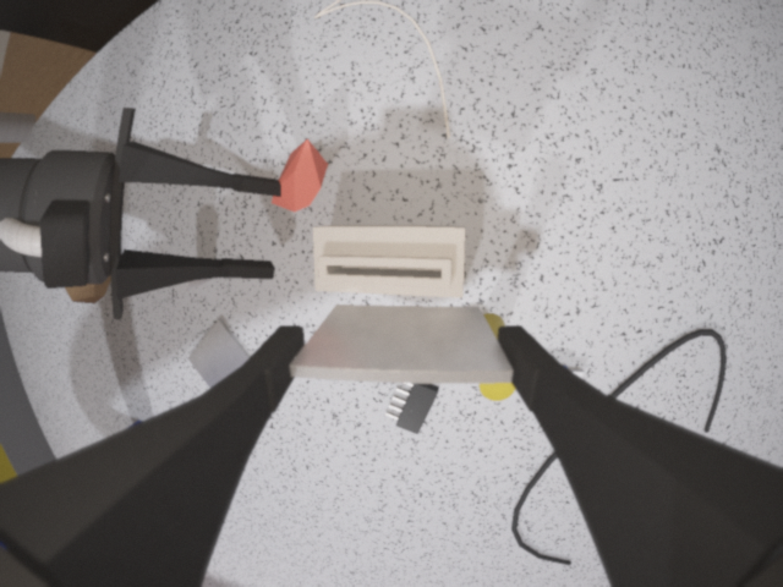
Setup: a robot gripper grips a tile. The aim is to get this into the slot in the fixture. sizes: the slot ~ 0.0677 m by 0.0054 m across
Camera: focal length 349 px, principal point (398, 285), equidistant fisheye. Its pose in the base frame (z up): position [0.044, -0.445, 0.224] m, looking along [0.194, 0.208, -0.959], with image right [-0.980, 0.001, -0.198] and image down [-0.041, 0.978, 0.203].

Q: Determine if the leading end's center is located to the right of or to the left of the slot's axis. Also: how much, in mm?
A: 21.2 mm right
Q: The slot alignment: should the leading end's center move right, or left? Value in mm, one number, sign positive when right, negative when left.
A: -21.2
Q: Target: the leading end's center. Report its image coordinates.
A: (407, 309)
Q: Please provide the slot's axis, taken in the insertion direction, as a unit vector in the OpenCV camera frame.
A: [0.20, -0.20, 0.96]
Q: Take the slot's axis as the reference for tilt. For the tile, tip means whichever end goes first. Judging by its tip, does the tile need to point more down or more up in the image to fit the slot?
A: down
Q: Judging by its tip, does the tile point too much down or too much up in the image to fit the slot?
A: up
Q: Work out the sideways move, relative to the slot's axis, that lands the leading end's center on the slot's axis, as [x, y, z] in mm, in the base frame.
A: [21.2, -10.9, 0.0]
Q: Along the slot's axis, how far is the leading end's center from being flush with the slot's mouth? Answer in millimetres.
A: 36.8 mm
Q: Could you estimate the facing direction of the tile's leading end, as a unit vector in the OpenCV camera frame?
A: [0.06, -0.24, 0.97]
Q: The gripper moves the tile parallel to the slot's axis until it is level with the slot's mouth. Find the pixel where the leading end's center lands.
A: (418, 292)
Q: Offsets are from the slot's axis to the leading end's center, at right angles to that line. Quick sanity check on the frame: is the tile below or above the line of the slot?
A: Below
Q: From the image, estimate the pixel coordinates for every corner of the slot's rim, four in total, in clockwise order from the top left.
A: (326, 265), (441, 268), (441, 278), (326, 274)
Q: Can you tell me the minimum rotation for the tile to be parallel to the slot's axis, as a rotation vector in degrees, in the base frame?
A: [2, 8, 0]
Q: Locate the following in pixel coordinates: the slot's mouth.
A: (381, 271)
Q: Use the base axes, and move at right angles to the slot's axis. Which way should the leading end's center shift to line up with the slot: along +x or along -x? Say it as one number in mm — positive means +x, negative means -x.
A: 21.2
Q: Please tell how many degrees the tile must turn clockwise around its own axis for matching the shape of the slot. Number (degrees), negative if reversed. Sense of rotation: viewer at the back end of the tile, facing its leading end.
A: 0
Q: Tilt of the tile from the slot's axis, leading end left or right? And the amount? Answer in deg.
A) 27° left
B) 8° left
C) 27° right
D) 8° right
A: B
